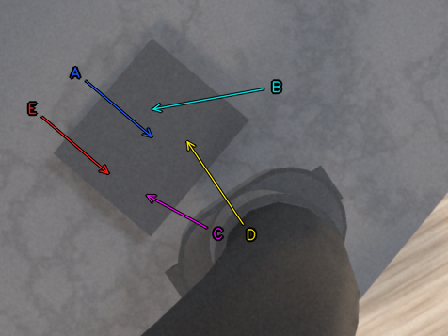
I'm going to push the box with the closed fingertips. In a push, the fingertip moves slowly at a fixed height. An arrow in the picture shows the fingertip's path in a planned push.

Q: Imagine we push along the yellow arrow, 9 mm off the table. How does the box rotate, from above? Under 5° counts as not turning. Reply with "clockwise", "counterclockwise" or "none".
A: counterclockwise
